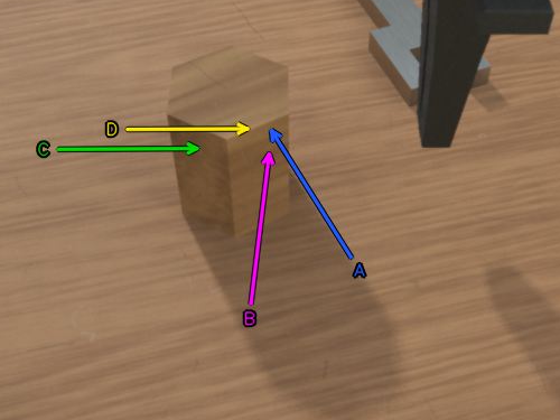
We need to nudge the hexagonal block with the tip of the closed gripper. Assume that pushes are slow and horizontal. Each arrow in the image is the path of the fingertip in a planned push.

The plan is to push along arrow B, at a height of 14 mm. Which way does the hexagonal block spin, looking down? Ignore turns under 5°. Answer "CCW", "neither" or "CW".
CCW
